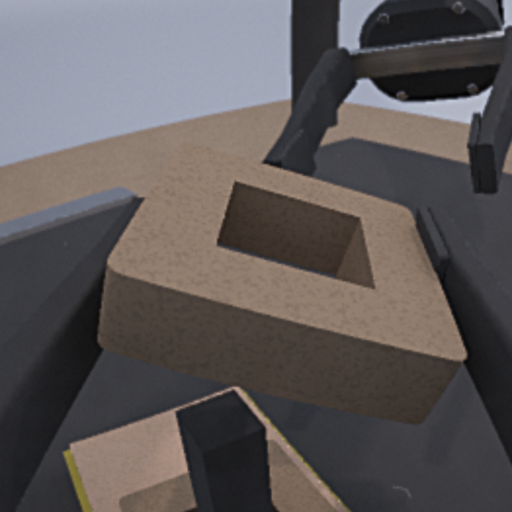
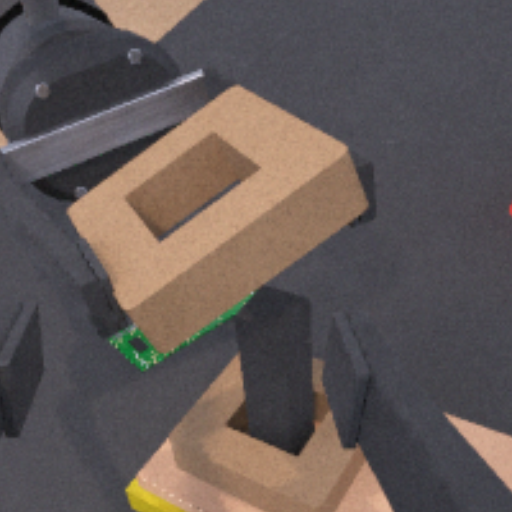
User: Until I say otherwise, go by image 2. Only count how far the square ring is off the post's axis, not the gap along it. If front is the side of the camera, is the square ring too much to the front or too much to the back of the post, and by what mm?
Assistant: Too much to the front, 7 mm.
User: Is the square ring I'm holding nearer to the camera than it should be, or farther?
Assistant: It's nearer than it should be.
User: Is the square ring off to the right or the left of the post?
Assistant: It's off to the left.
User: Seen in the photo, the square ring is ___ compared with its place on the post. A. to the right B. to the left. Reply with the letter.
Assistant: B
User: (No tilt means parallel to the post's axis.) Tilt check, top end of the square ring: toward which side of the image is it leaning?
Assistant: Left
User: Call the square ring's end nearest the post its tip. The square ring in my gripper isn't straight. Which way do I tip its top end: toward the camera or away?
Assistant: Away from the camera.
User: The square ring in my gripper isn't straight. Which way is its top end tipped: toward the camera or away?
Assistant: Toward the camera.
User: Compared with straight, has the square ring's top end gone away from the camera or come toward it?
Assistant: Toward
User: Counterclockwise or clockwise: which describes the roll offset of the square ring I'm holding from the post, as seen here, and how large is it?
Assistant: Clockwise, 32.2°.
